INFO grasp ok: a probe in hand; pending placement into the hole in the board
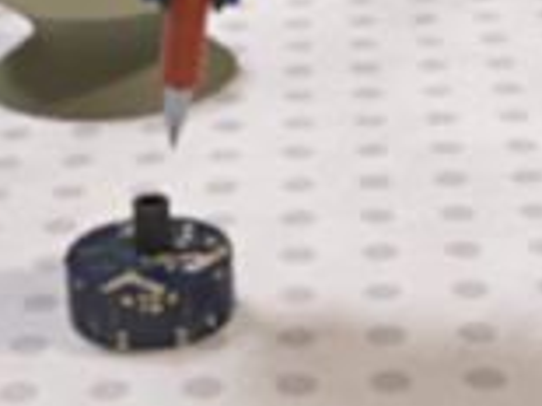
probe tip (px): (172, 149)
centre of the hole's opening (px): (150, 200)
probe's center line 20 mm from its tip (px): (180, 74)
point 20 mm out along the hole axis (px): (145, 123)
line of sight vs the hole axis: 65°
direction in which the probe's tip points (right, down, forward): [-0.11, 0.95, 0.28]
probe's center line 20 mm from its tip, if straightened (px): (167, 73)
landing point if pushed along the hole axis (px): (174, 180)
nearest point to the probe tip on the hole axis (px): (148, 169)
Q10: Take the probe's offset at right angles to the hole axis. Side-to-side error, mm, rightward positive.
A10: 6.1 mm
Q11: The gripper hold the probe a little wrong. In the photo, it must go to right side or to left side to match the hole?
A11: Left side
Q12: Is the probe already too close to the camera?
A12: No
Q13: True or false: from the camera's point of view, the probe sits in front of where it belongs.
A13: False
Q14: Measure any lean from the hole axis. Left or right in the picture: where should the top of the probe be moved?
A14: Left
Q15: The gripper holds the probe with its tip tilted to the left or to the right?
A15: The tip is tilted to the left.
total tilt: 10°
